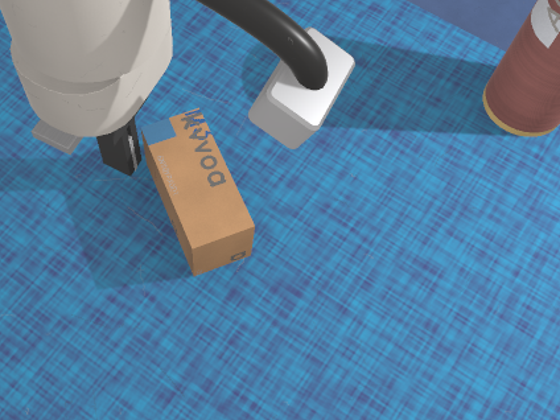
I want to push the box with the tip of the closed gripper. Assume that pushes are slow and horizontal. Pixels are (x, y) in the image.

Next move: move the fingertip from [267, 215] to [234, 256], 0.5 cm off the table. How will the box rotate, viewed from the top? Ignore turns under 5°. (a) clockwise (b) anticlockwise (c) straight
a
